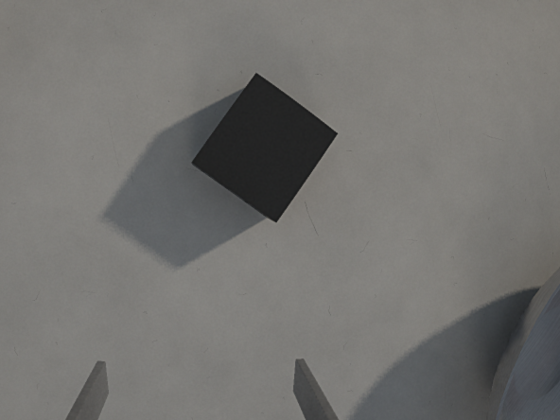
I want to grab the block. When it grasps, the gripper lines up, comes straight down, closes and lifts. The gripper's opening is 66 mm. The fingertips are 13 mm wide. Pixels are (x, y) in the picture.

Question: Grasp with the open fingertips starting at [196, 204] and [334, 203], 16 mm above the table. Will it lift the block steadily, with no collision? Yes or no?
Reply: No
